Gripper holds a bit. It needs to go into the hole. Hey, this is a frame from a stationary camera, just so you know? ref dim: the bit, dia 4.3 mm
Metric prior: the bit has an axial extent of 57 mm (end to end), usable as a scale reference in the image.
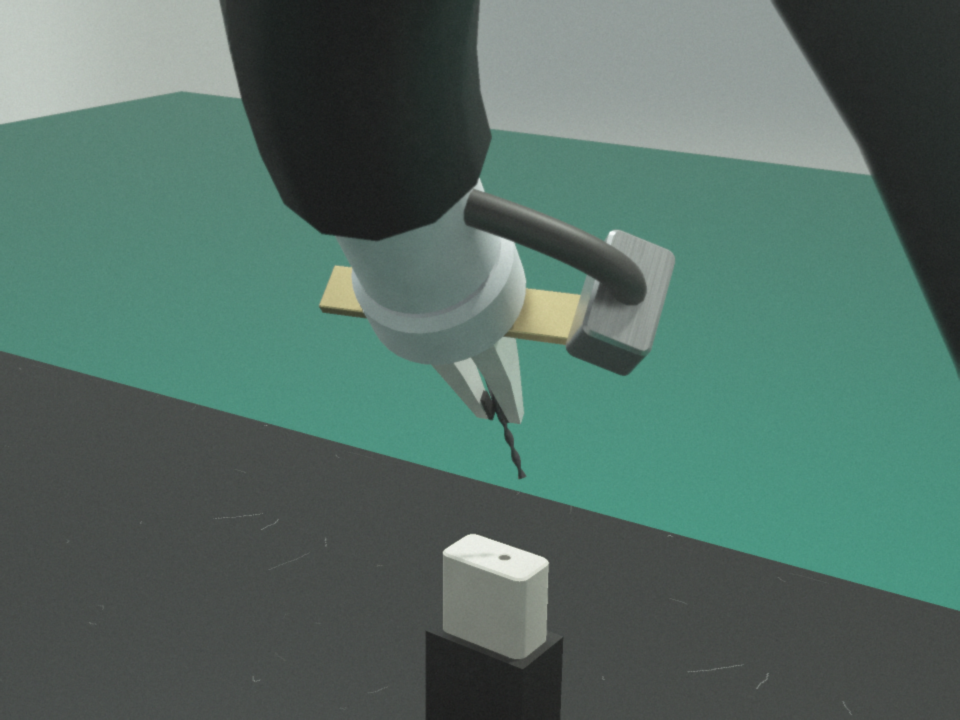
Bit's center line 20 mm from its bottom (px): (509, 440)
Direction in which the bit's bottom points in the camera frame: [0.31, 0.93, 0.21]
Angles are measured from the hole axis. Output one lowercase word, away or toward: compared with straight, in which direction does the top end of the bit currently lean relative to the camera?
away
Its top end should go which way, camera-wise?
Toward the camera.
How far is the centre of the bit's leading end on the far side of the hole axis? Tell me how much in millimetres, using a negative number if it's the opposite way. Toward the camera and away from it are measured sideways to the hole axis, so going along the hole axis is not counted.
+10.8
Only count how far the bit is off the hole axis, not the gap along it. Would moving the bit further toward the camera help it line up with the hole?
Yes
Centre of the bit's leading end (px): (522, 478)
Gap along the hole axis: 37.5 mm
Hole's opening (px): (504, 557)
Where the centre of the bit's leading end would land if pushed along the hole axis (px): (520, 547)
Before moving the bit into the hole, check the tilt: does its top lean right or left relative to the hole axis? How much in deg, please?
19° left
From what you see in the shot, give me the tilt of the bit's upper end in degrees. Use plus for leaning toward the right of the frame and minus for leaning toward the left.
-19°
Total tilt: 20°
